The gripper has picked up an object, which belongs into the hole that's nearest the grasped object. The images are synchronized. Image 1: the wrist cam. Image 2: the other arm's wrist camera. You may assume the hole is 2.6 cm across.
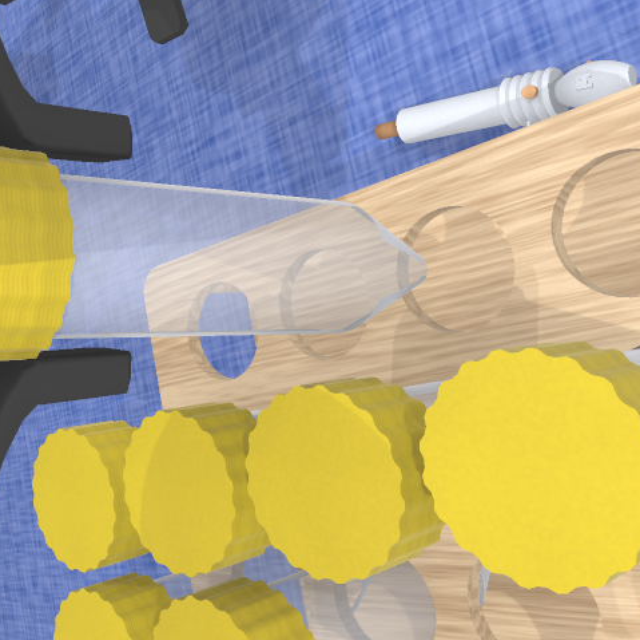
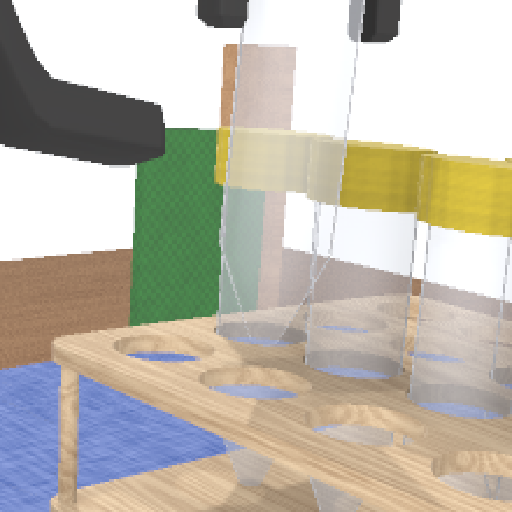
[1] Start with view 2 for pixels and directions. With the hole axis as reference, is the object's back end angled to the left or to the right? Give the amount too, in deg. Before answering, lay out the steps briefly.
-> Tip at [263, 340]
50 mm back along its center line: [290, 121]
If it were straight, that would be at [279, 117]
The difference has a component of 10.7 px to the right
At about 4.75 px/mm, that's 10.7 / 4.75 = 2.3 mm
Its back end leans asin(2.3 / 50) = 3° that way, so its tip points to the left
So: Right, 3°
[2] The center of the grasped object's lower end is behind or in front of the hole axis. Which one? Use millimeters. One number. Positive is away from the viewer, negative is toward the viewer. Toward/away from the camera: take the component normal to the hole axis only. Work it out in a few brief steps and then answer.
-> View 2: tip at [263, 340], hole at [255, 381]
View 1: tip at [414, 270], hole at [452, 269]
Let g be the gap along the axis, d the offset away from view 2's camera, and s the offset to the right in view 2
s ≈ 1.2 mm
In view 2 it looks 9.3 mm out along the axis: 0.96 g + 0.28 d = 9.3
In view 1 it looks 7.0 mm out along the axis: 0.49 g - 0.75 d + 0.45 s = 7.0
Solving: g = 10.2 mm, d = -1.9 mm
So: -1.9
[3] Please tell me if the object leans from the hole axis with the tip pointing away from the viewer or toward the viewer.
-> Away
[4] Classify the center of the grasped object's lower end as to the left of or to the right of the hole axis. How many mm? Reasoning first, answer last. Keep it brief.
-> Tip at [263, 340], hole at [255, 381]
Gap along the axis ≈ 10.2 mm
Pushed straight in, it lands at [260, 384]
Its miss has a component of 5.3 px to the right
Scale that way ≈ 4.39 px/mm
Offset = 5.3 / 4.39 = 1.2 mm
So: Right, 1.2 mm
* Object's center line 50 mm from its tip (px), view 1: [213, 262]
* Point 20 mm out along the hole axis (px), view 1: [397, 270]
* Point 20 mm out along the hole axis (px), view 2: [261, 296]
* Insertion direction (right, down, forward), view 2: [-0.05, 0.93, 0.36]
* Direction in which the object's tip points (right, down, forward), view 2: [-0.08, 0.87, 0.49]
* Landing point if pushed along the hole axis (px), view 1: [442, 269]
